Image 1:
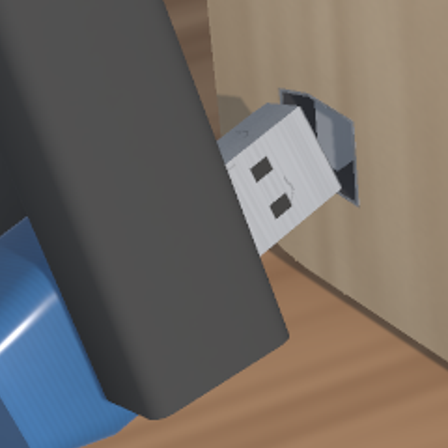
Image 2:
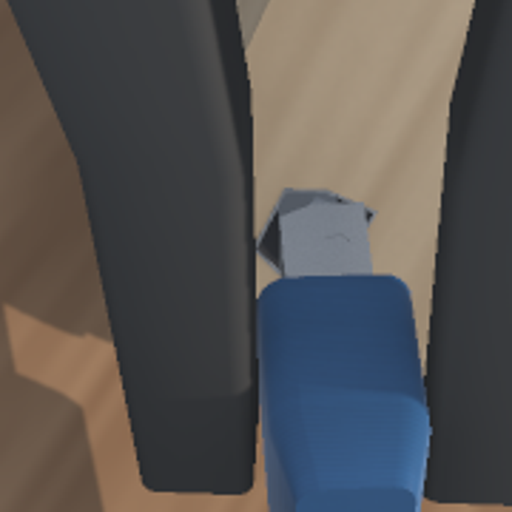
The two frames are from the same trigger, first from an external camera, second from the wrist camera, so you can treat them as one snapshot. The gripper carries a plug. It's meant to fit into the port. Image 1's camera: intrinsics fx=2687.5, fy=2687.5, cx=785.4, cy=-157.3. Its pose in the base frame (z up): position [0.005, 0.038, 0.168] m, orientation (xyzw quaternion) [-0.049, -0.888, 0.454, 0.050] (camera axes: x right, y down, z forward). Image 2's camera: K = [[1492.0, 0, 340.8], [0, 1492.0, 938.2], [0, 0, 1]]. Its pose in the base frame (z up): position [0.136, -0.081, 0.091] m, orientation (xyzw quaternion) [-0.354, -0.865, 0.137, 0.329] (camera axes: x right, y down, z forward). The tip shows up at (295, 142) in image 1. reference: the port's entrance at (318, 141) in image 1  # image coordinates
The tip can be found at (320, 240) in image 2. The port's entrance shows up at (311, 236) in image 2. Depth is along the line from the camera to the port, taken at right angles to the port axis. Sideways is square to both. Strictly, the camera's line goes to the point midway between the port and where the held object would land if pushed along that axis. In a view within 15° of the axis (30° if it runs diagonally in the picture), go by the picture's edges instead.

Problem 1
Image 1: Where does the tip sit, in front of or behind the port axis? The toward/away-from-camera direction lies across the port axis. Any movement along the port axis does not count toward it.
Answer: in front
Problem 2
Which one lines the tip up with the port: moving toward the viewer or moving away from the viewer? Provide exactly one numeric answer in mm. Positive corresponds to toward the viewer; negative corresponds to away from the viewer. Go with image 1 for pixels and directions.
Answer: -1.0
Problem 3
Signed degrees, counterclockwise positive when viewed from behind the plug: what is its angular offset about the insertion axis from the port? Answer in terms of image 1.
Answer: +27
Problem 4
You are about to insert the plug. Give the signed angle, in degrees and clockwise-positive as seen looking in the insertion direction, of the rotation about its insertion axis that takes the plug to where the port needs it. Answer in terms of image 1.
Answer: +27°
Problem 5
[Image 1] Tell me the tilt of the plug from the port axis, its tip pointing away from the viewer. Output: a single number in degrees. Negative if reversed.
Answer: -3
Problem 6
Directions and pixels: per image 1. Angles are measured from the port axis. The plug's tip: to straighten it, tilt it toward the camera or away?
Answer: Away, by 3°.
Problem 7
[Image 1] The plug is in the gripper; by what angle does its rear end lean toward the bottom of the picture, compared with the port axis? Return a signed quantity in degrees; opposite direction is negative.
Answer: 4
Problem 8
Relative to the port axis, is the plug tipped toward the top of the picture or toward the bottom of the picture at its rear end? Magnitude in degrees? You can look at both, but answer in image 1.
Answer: 4° down
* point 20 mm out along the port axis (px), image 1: (128, 274)
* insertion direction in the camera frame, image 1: [0.62, -0.44, 0.66]
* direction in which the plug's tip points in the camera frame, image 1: [0.60, -0.51, 0.62]
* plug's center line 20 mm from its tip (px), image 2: (340, 412)
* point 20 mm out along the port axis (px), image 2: (334, 390)
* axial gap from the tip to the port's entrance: 2.4 mm
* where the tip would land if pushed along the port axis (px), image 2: (317, 223)
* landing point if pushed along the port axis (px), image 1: (317, 127)
